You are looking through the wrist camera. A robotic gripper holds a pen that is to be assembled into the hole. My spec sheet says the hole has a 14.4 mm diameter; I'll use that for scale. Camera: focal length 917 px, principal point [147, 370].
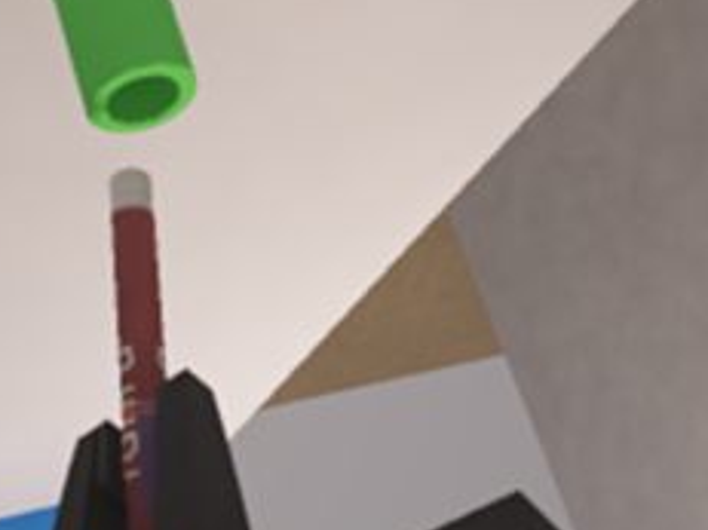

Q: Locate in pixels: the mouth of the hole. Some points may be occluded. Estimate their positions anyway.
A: [142, 101]
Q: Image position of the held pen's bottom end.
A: [130, 176]
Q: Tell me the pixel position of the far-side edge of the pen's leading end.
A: [133, 185]
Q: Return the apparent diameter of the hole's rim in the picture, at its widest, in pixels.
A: 77 px
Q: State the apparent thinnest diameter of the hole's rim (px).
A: 42 px
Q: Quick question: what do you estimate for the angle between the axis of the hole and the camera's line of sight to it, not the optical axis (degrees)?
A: 58 degrees
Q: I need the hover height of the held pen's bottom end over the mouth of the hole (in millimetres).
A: 11 mm
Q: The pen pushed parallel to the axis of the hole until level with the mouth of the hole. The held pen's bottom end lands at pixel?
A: [116, 129]
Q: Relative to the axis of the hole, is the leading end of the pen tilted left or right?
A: right
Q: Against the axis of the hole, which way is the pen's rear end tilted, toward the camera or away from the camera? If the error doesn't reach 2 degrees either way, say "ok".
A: toward
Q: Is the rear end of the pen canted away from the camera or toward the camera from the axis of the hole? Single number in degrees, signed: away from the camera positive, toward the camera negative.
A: -6
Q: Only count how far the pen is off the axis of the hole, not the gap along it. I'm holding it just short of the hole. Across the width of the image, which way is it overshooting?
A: To the left.
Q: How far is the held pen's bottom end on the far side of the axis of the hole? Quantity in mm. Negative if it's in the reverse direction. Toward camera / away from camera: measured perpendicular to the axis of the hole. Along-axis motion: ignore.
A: 7
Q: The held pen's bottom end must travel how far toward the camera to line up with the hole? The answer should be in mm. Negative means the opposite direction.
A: 7
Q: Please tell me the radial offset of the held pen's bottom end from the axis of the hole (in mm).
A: 9 mm
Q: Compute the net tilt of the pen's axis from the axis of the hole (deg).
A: 12 degrees
